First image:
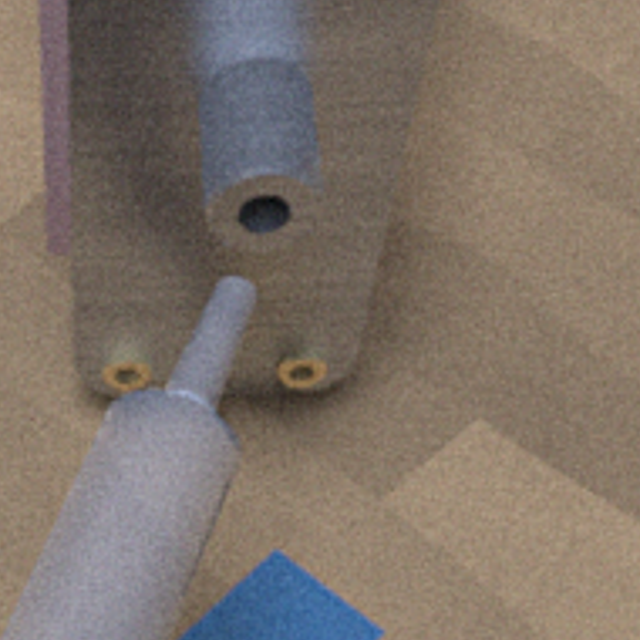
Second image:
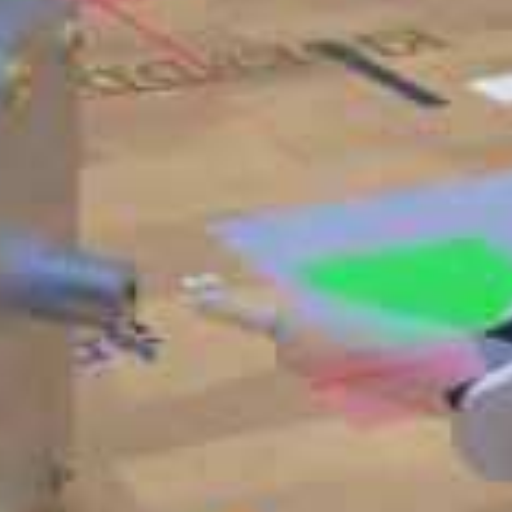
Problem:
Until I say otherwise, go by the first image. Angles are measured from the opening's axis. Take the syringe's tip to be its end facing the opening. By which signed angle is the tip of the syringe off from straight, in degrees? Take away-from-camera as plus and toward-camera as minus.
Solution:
+7°

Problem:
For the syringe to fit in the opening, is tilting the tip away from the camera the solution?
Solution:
No

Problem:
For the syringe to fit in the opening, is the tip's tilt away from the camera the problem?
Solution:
Yes

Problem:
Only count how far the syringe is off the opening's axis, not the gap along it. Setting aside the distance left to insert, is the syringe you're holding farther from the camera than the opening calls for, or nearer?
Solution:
Nearer

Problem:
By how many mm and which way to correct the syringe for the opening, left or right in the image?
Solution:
2 mm right

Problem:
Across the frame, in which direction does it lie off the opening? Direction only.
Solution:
left

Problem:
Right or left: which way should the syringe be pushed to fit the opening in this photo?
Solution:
It should be pushed to the right.

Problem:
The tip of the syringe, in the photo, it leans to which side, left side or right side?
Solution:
right

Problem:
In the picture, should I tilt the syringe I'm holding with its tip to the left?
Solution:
Yes
